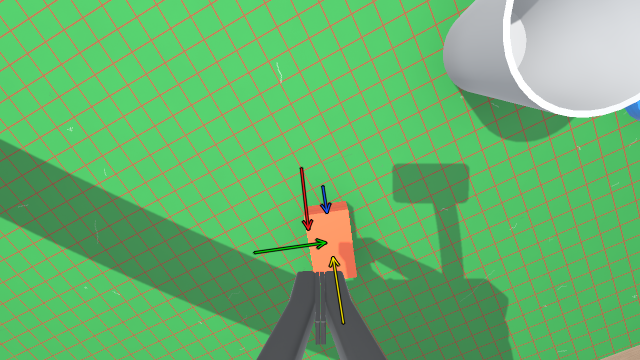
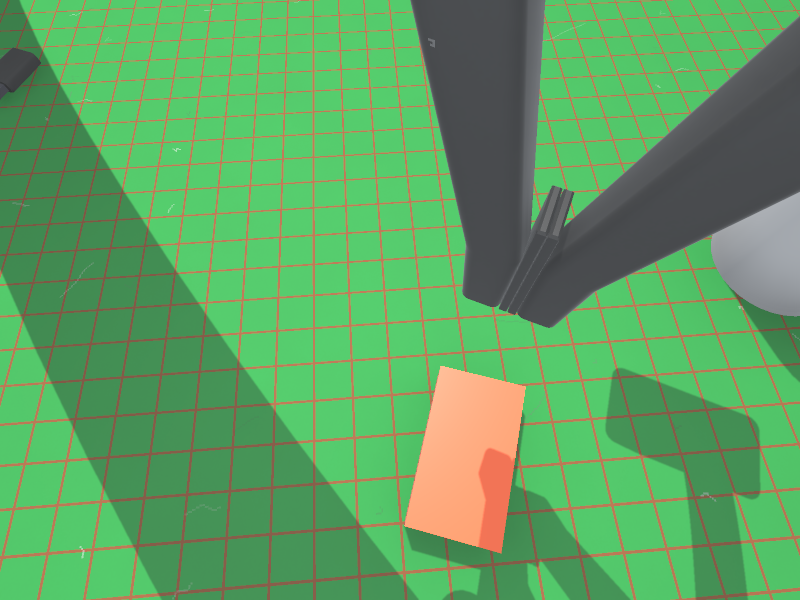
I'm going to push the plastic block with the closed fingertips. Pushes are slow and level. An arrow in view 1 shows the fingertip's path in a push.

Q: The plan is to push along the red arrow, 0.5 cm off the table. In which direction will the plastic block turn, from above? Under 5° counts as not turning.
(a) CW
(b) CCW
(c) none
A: b
